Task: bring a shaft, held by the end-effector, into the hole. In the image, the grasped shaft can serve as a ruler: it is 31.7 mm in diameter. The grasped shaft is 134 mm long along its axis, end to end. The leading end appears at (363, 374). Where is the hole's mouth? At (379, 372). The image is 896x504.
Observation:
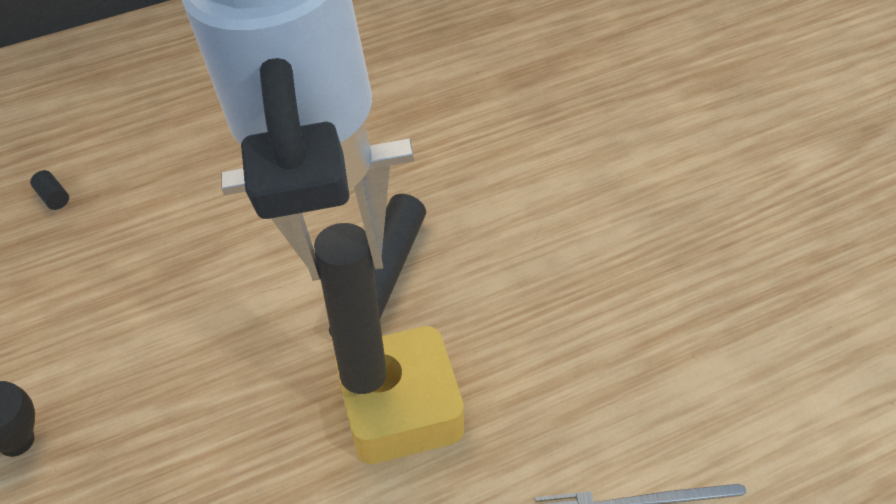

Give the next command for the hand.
Shift the shaft 10.8 mm right and 10.0 mm farther from the camera. Then push it straight in.

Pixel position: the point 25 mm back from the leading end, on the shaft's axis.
(359, 352)

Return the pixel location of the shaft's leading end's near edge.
(366, 393)

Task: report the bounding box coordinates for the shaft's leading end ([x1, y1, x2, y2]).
[339, 354, 386, 394]

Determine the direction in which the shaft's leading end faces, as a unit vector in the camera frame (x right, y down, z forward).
[0.02, 0.64, 0.77]

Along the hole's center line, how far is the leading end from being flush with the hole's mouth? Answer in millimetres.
16.7 mm

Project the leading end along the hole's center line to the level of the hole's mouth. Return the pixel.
(365, 387)

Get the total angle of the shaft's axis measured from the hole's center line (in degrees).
0
